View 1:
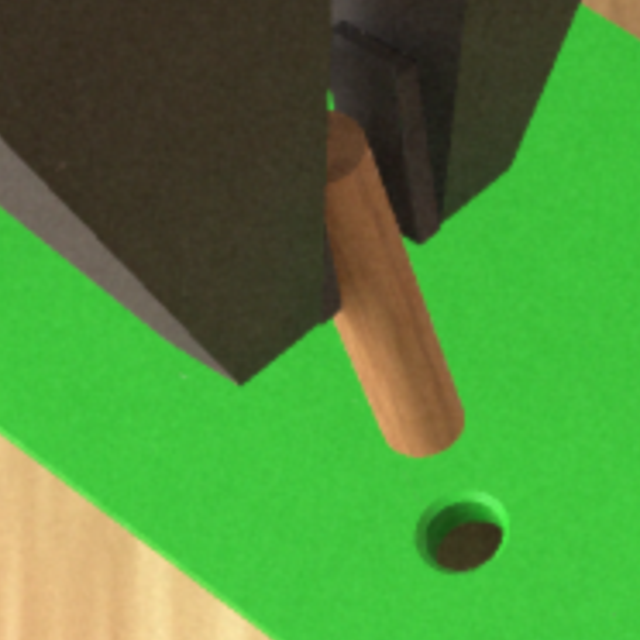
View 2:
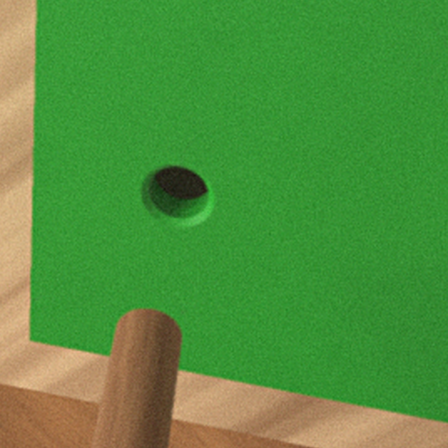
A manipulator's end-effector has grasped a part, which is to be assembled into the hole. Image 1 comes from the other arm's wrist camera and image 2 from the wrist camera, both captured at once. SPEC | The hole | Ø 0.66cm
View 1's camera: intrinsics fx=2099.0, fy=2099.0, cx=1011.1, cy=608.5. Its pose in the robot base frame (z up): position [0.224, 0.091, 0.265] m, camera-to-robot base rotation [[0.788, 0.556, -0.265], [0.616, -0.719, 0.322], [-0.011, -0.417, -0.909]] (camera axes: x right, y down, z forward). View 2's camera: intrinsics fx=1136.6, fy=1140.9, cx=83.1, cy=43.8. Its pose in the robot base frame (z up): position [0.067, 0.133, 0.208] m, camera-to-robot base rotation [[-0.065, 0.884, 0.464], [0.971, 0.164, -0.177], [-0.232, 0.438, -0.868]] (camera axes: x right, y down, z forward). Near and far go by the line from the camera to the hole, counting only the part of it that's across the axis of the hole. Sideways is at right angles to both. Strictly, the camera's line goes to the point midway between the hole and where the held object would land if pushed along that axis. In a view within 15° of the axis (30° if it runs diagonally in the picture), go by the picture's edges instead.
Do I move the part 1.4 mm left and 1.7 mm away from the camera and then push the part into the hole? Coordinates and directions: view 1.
Not yet. Tilt the part's rear end 4 deg left, pivoting on its tip. Then make that move, and slide it straight in.

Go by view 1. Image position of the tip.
(423, 422)

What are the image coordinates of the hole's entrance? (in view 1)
(462, 532)

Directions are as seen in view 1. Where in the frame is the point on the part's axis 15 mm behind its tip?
(377, 304)

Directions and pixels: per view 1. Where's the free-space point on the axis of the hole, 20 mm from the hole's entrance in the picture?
(396, 412)

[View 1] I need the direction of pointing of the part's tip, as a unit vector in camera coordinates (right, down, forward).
[-0.03, 0.46, 0.89]

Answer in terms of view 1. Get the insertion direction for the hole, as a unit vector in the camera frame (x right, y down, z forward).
[0.01, 0.42, 0.91]

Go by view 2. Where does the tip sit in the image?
(148, 334)

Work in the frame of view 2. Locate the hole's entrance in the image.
(177, 196)

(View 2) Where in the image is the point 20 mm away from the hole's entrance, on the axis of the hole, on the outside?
(142, 317)

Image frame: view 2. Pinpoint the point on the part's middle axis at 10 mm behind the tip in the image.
(135, 414)

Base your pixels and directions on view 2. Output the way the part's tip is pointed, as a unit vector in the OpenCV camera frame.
[0.16, -0.45, 0.88]

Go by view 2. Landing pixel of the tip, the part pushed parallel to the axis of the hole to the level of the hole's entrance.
(182, 213)

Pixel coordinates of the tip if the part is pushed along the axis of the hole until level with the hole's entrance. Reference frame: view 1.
(486, 539)

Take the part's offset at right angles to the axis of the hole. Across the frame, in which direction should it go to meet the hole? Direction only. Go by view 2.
left

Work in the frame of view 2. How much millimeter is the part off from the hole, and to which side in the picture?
1.0 mm to the right
